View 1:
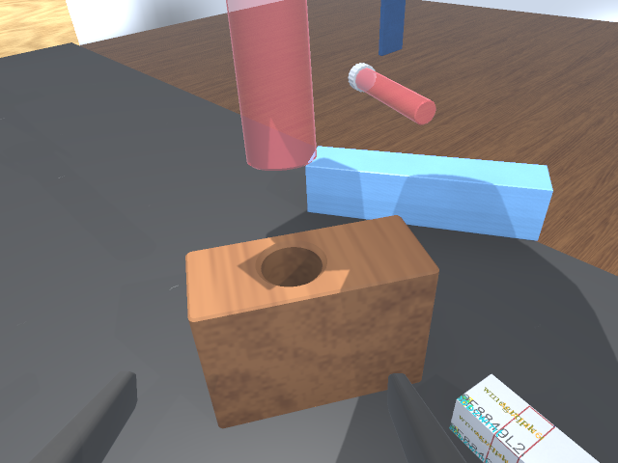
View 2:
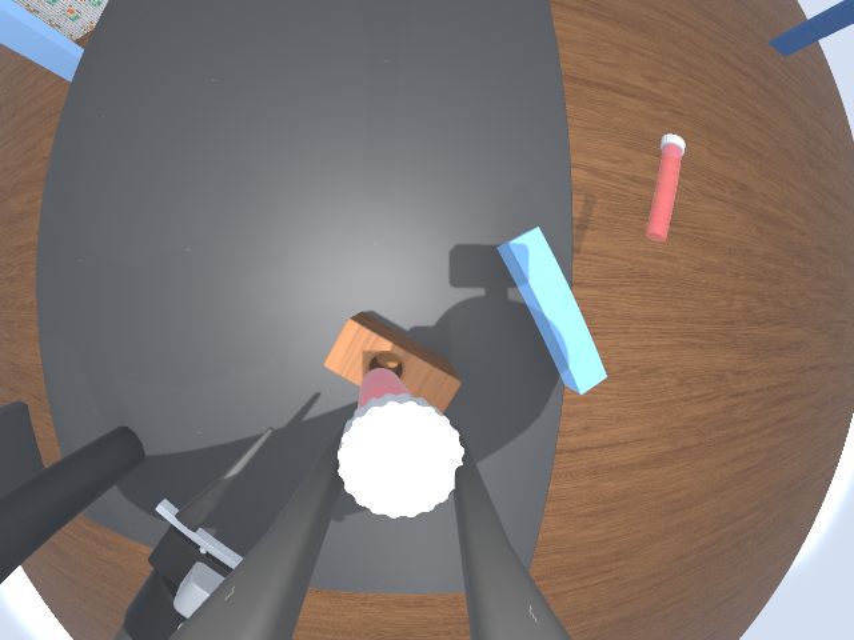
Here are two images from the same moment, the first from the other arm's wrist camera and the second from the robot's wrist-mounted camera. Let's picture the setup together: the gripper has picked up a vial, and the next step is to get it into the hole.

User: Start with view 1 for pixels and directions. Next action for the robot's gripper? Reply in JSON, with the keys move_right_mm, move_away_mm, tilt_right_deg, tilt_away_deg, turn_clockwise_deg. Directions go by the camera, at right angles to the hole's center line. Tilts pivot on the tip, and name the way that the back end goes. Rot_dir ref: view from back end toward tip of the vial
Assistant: {"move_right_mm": 0.2, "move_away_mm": -0.2, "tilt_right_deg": 1, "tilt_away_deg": -11, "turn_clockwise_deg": 0}
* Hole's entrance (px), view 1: (291, 262)
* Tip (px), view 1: (282, 160)
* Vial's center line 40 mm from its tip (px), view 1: (269, 32)
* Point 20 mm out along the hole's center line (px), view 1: (287, 220)
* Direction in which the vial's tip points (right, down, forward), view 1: [0.08, 0.90, 0.42]
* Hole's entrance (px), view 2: (385, 369)
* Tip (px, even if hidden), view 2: (380, 387)
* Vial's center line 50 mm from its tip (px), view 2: (385, 403)
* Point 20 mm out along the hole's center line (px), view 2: (383, 377)
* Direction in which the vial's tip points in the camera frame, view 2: [-0.17, 0.05, 0.98]
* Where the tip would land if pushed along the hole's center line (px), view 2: (385, 369)
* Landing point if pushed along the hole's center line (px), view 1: (290, 261)

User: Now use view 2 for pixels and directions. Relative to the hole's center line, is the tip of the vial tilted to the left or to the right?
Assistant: Left

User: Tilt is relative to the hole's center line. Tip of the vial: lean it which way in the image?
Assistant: Right
